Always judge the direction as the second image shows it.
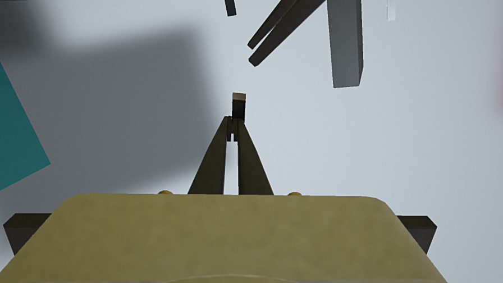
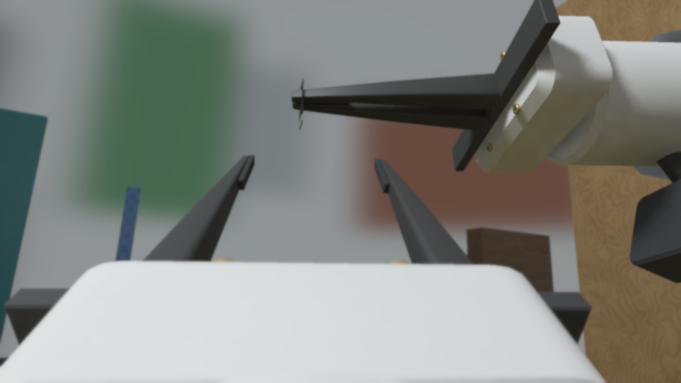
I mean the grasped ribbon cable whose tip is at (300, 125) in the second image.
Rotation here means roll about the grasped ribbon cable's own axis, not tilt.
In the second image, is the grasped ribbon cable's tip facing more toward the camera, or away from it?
Toward
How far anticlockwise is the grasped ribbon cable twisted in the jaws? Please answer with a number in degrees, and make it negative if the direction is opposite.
-12
